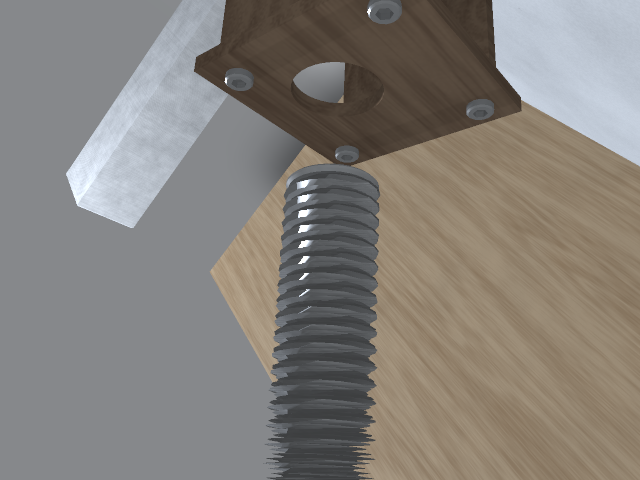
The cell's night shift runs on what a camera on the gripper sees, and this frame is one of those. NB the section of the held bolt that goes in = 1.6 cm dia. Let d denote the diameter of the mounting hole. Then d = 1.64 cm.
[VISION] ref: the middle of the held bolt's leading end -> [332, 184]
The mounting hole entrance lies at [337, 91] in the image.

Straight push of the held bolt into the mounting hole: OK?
Yes. It's lined up and straight, so guide it straight in.
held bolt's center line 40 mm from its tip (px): [320, 436]
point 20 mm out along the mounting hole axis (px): [332, 194]
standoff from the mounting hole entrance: 18.2 mm
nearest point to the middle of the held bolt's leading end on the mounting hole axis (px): [332, 184]
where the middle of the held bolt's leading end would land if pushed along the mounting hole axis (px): [337, 91]
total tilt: 0°
